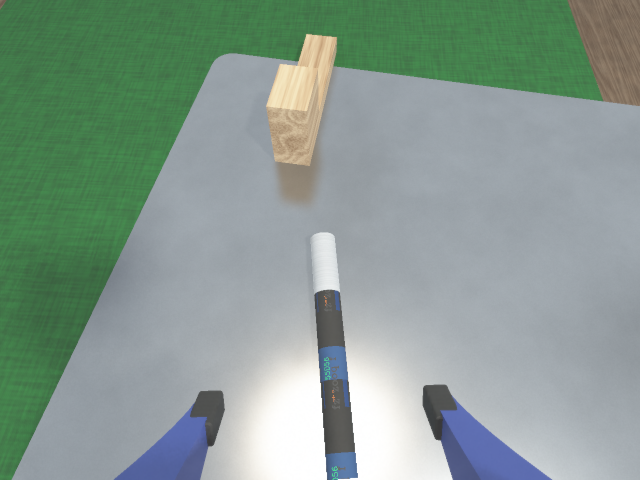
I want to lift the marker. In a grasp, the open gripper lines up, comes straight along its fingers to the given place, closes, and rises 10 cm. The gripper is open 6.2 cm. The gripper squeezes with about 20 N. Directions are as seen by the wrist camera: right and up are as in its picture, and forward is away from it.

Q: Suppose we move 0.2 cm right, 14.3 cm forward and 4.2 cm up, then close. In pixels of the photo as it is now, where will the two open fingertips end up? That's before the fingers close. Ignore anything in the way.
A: (277, 253) and (372, 250)

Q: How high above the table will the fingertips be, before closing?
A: 1.0 cm

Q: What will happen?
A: It's held firmly, and lifts cleanly.
